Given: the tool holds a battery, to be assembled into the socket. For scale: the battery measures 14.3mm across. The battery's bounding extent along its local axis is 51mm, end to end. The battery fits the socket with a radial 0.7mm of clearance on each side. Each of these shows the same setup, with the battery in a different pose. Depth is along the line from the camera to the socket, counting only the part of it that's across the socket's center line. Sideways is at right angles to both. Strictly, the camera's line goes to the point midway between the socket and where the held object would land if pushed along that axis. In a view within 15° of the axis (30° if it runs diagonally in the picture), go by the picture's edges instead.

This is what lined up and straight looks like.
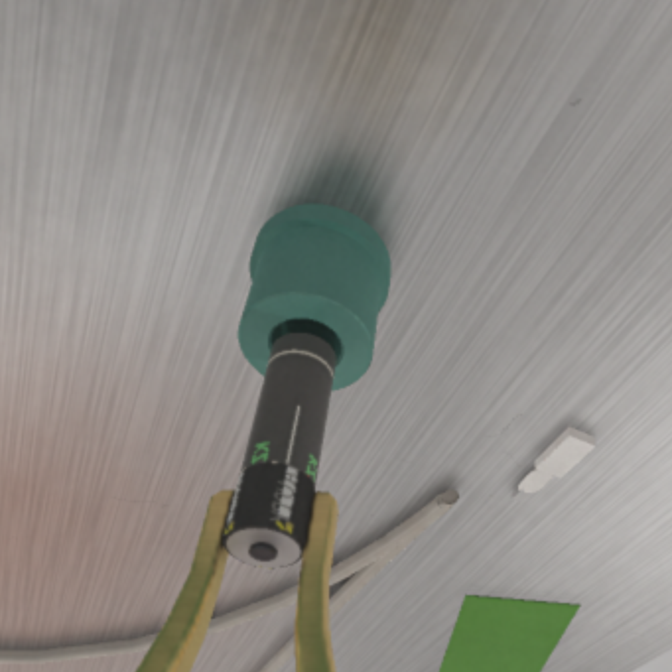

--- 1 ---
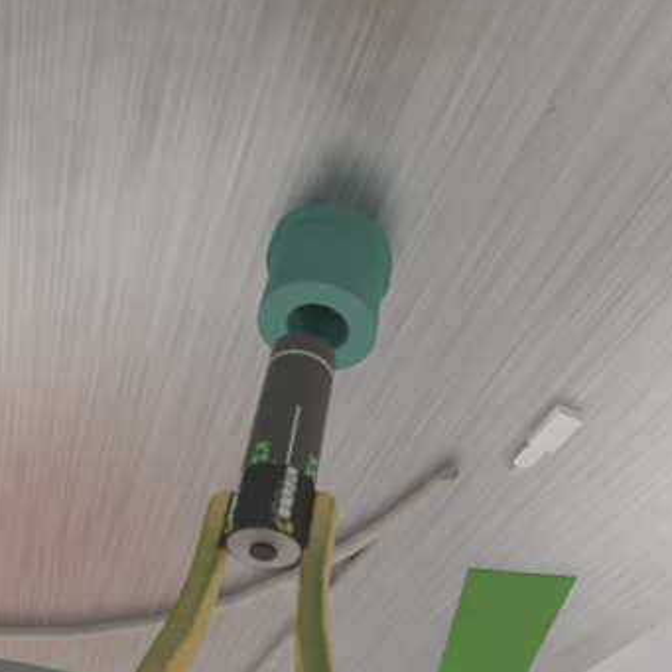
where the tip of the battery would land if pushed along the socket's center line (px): (317, 292)
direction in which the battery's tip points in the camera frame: [0.00, -0.76, 0.64]

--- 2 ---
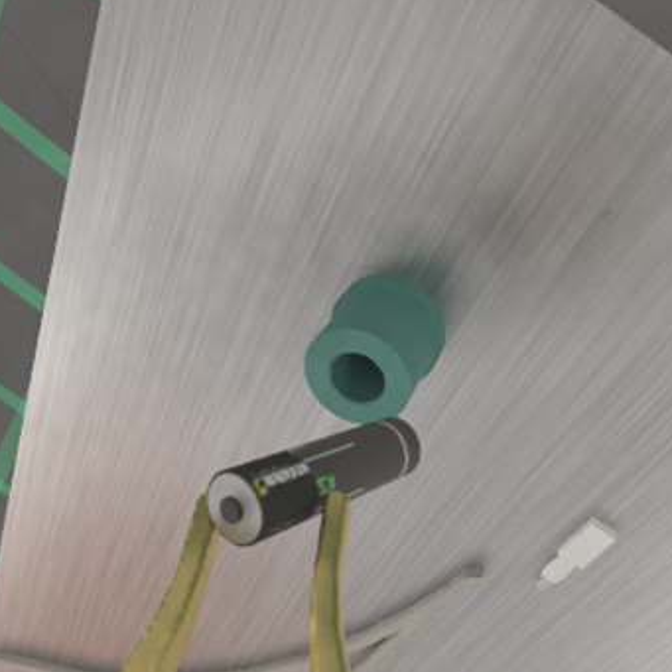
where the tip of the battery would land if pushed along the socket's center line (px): (426, 385)
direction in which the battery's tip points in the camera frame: [0.49, -0.22, 0.84]

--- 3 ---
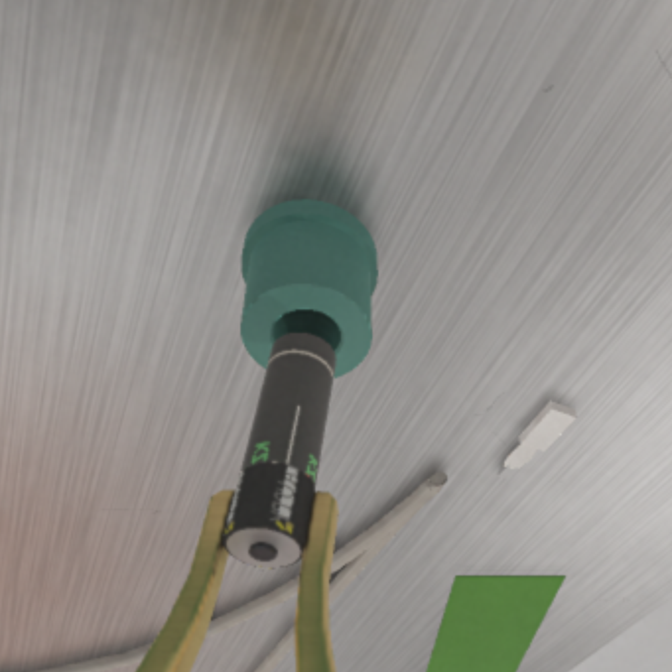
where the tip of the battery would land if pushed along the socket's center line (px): (305, 327)
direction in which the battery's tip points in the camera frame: [0.00, -0.76, 0.64]

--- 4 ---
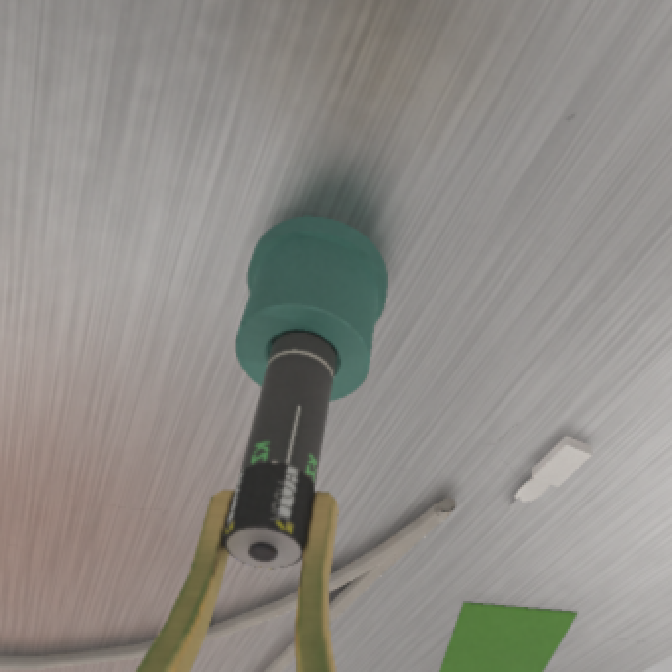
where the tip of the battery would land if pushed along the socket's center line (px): (305, 350)
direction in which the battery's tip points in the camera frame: [0.00, -0.76, 0.64]

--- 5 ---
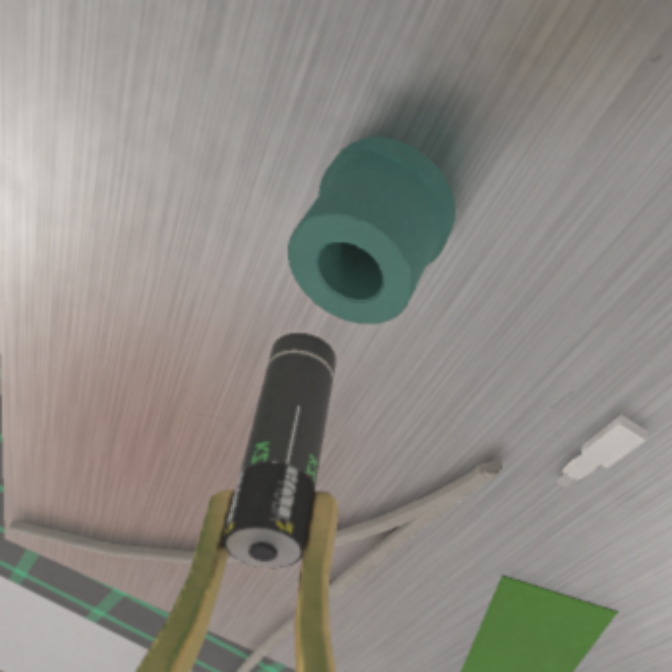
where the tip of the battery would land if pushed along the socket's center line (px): (335, 301)
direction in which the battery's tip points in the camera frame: [0.00, -0.76, 0.64]

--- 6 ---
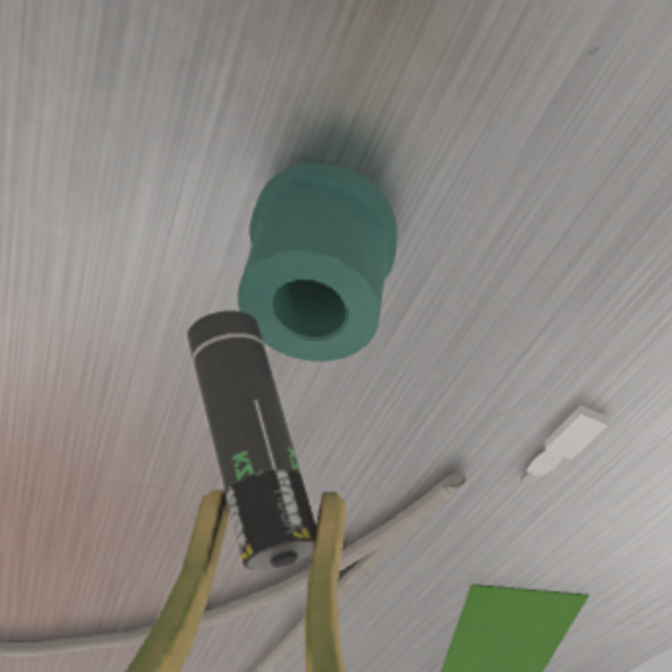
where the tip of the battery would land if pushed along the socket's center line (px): (230, 307)
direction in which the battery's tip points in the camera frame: [-0.33, -0.88, 0.35]

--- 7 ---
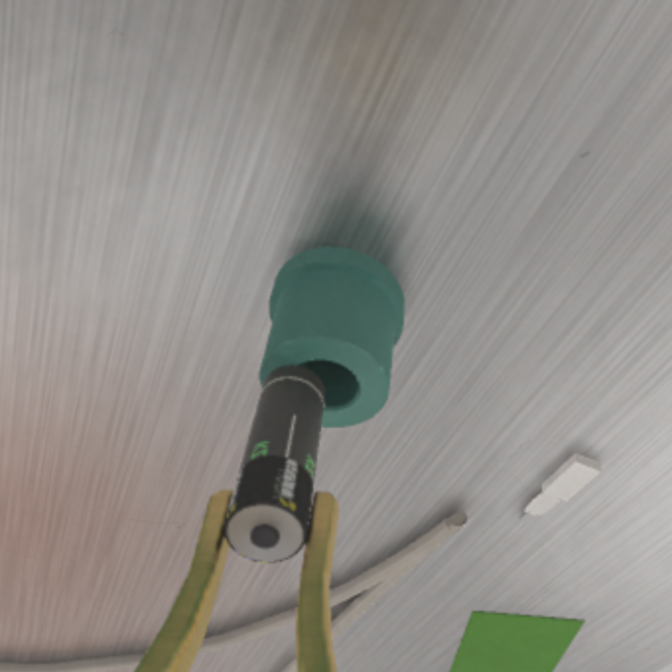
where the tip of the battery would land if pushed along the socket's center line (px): (295, 385)
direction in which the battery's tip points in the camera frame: [-0.09, -0.56, 0.82]
